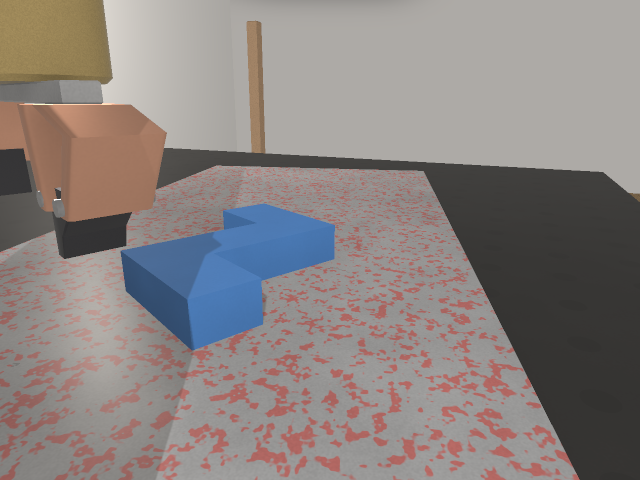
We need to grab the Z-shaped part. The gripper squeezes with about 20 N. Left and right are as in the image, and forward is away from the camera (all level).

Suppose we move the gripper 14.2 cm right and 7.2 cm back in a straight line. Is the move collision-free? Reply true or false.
true
